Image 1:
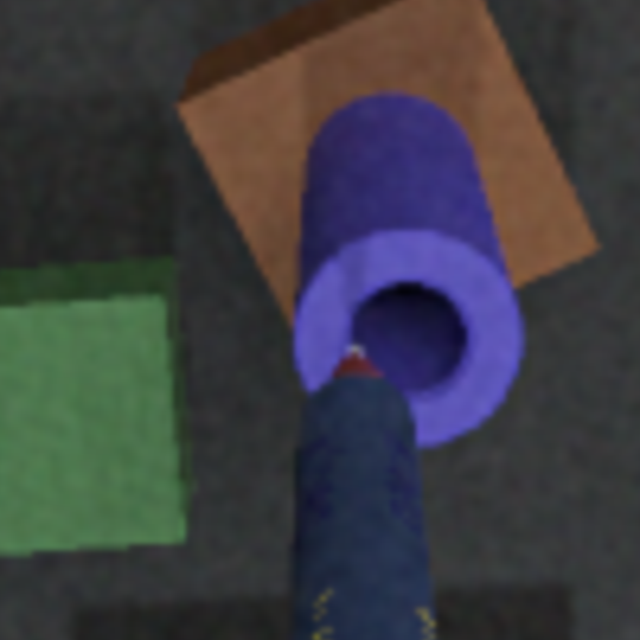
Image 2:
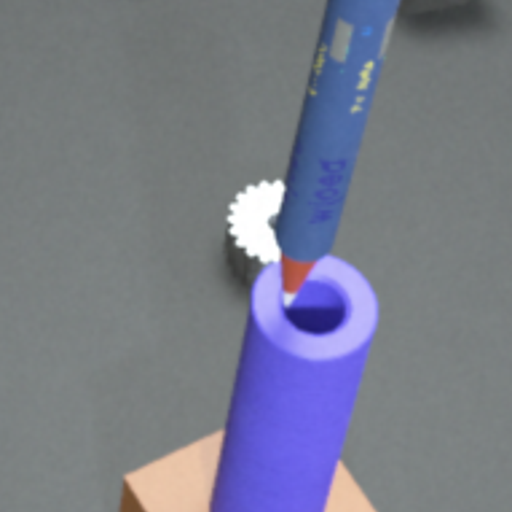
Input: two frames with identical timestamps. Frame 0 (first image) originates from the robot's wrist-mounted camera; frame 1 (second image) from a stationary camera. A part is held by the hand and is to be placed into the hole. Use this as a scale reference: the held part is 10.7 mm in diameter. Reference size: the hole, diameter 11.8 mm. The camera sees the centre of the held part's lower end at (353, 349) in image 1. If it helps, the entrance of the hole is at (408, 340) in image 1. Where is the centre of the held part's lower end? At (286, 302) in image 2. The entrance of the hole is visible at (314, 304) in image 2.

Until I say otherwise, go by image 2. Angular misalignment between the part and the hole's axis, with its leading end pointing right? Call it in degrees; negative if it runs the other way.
-1

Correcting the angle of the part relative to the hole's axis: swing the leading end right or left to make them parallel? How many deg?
right, 1 degree

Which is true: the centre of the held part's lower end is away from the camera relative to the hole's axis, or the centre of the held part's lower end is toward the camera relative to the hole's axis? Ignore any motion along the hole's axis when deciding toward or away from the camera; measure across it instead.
toward

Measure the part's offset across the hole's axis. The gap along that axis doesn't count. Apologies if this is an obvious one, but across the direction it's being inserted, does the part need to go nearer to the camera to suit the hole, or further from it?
further

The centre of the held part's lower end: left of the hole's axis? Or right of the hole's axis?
left

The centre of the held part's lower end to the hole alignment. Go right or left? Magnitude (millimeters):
right, 5.0 mm

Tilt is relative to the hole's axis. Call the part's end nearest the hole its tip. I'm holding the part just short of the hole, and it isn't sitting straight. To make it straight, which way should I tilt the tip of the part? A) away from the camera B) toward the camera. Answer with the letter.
B
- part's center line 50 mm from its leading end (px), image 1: (360, 552)
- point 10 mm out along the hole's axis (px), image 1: (411, 369)
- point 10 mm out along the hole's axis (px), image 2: (322, 273)
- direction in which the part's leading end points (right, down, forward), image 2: [-0.03, 0.64, 0.77]
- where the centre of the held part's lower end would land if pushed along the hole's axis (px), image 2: (285, 307)
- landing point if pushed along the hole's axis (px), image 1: (353, 345)

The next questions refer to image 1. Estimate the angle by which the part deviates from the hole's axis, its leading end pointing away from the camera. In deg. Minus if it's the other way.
-2

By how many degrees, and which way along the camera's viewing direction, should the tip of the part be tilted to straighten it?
2° away from the camera
